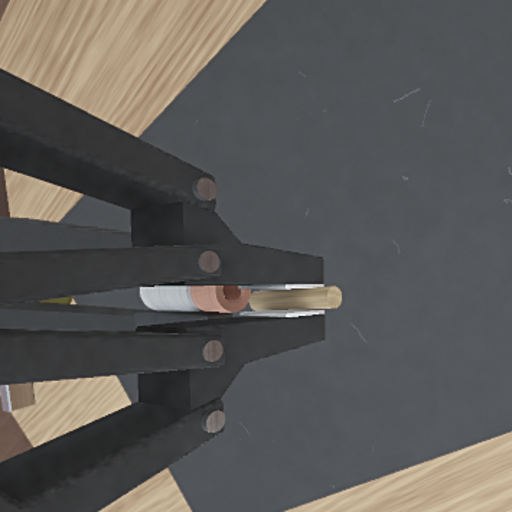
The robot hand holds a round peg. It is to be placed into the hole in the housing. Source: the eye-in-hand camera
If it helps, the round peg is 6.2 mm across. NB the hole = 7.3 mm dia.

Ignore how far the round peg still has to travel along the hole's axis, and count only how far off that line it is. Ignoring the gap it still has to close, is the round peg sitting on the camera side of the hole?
Yes
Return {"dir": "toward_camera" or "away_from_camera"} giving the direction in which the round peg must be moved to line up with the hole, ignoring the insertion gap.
{"dir": "away_from_camera"}
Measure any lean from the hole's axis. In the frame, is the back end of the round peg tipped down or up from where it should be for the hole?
up
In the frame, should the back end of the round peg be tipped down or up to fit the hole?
down
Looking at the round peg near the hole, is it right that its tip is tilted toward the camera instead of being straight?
No
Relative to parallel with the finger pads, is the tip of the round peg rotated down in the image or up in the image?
down
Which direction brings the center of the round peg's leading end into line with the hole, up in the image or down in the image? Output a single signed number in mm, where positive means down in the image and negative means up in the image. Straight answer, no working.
-3.4
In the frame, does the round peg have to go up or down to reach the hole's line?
It has to go up in the frame.
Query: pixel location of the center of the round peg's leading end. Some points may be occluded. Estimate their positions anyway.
[257, 300]
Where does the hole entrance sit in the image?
[234, 290]
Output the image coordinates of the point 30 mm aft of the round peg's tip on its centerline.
[331, 297]
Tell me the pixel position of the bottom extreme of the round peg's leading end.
[257, 310]
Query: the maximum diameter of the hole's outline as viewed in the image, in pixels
22 px
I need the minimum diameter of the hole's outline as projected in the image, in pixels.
18 px
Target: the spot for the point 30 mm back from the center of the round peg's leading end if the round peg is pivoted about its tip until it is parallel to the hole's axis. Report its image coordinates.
[339, 301]
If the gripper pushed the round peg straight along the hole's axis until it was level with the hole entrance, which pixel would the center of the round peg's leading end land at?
[228, 300]
